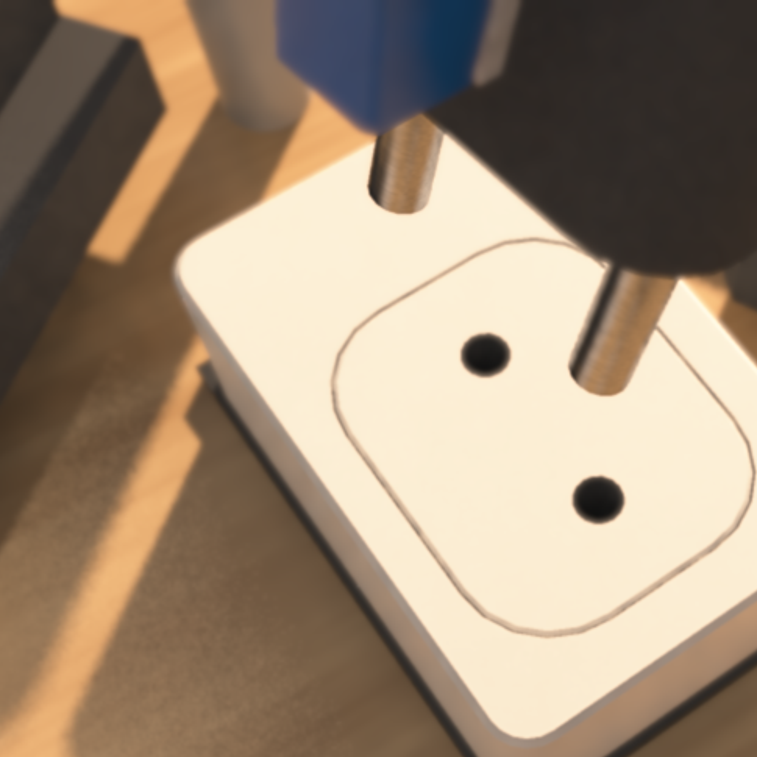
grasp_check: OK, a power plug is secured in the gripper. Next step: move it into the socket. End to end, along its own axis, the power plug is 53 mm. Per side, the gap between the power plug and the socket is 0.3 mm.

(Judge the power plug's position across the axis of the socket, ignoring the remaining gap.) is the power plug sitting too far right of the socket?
no

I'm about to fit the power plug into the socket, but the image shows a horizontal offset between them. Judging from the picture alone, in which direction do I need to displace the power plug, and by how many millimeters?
Right, 3 mm.

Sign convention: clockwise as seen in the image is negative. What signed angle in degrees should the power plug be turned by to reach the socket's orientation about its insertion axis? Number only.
-11

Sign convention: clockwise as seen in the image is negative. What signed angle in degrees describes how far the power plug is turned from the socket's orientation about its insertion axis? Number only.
11

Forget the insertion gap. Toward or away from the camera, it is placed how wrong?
Too much toward the camera

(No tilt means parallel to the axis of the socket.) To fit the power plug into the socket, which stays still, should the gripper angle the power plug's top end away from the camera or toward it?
Angle the top end 8 degrees toward the camera.

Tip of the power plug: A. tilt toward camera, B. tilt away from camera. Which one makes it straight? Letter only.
B

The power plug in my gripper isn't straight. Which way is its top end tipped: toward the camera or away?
Away from the camera.

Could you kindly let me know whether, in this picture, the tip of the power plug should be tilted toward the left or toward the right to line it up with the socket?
The tip should be tilted toward the right.

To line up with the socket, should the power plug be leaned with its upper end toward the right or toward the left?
Its upper end should be leaned toward the left.

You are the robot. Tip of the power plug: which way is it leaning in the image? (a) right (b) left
b
